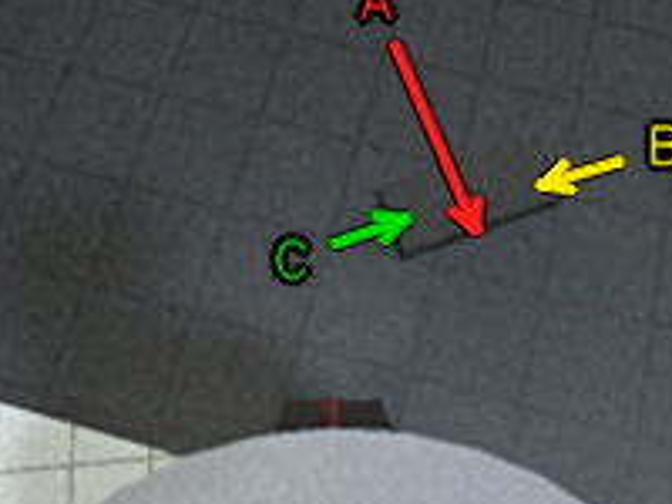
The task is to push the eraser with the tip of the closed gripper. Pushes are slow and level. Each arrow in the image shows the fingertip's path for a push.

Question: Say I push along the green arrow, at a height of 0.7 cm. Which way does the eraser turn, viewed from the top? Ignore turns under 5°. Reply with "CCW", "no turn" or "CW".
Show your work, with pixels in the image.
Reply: The push goes from (334, 243) to (405, 219).
In the image, it goes mostly right.
The center of mass is at (470, 197).
The push's line passes through the center of mass.
Pushing right, through the center of mass, slides it with almost no turn.
Answer: no turn
